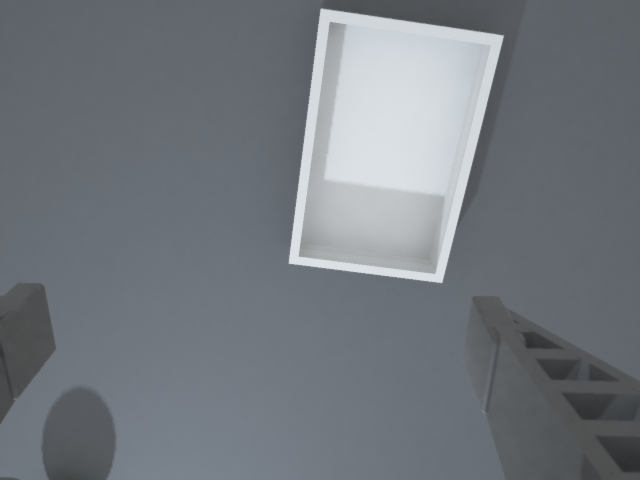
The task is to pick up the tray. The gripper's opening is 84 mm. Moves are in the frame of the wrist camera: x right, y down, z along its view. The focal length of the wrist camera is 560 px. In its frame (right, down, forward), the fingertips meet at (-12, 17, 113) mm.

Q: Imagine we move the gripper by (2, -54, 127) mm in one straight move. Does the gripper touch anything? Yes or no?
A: No
